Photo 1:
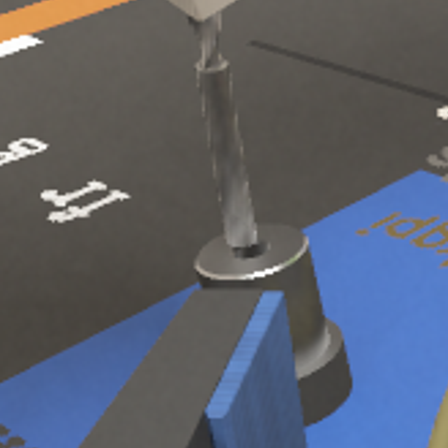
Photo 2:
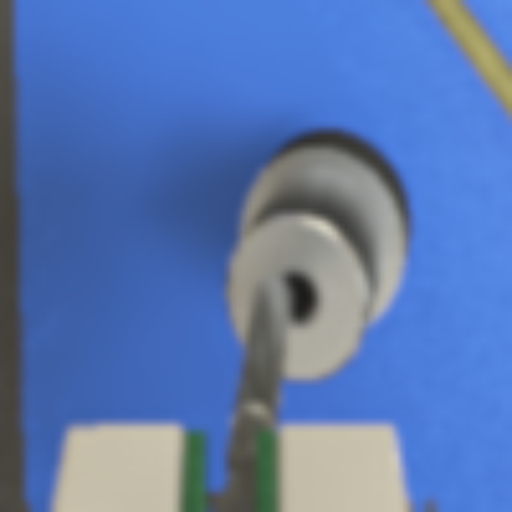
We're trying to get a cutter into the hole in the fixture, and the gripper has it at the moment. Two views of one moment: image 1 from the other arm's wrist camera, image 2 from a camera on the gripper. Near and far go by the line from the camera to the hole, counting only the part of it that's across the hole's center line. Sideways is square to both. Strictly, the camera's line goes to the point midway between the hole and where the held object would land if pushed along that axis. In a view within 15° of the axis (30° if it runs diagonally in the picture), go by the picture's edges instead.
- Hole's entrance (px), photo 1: (251, 249)
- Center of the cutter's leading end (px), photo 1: (242, 241)
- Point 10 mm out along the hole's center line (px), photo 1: (236, 187)
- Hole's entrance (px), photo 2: (295, 299)
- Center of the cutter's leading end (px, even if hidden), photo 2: (272, 297)
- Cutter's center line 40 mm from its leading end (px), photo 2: (243, 500)
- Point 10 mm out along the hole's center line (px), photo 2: (278, 338)
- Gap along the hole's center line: 0.4 mm
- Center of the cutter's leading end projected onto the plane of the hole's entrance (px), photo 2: (273, 295)
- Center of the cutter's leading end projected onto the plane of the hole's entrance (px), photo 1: (242, 243)
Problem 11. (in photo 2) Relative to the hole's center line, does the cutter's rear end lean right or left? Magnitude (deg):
Right, 7.2°
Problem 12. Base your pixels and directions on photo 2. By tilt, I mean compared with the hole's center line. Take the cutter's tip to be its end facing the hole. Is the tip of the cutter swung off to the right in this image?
No.
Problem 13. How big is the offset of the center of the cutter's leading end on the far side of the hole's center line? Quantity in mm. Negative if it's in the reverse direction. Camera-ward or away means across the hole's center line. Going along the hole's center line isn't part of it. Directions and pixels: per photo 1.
2.3
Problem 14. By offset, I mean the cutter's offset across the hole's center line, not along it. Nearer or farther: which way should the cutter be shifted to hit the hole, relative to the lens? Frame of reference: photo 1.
Nearer
